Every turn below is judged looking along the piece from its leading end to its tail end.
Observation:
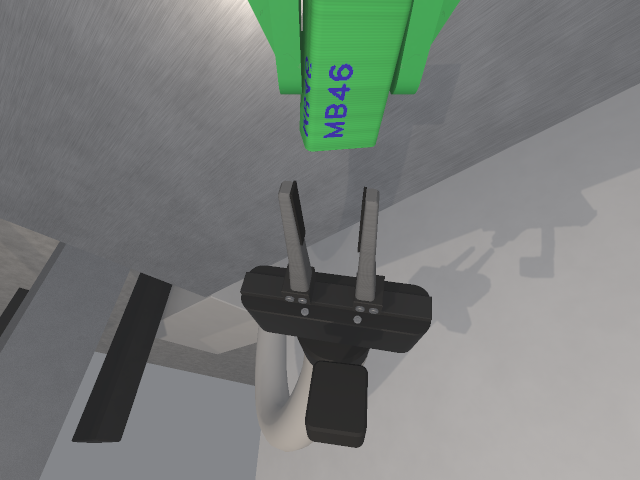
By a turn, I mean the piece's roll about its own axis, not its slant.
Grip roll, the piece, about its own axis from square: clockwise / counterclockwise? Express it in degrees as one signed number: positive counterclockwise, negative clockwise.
-12
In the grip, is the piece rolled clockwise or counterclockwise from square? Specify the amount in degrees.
clockwise, 12°
